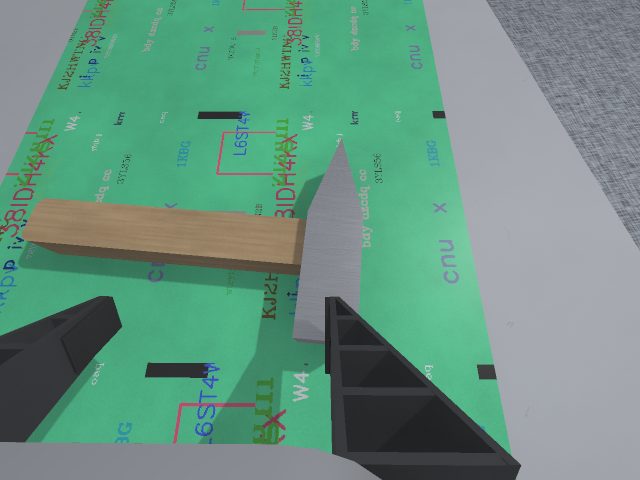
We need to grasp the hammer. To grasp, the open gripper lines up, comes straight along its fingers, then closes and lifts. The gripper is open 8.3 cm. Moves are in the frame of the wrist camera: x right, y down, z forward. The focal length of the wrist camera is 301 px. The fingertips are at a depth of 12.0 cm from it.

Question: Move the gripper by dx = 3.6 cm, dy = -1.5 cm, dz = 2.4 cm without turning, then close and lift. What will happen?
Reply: It's held firmly, and lifts cleanly.

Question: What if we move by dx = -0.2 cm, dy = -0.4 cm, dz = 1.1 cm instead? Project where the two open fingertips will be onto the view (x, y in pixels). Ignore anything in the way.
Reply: (128, 296) and (318, 296)

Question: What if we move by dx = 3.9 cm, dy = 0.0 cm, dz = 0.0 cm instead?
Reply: (215, 311) and (422, 312)

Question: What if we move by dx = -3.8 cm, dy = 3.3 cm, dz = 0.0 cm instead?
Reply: (23, 392) and (229, 393)

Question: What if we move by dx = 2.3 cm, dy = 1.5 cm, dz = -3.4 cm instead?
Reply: (119, 391) and (407, 393)

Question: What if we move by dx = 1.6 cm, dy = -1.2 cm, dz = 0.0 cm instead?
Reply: (157, 282) and (364, 282)

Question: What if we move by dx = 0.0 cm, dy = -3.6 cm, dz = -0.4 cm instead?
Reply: (111, 220) and (325, 220)
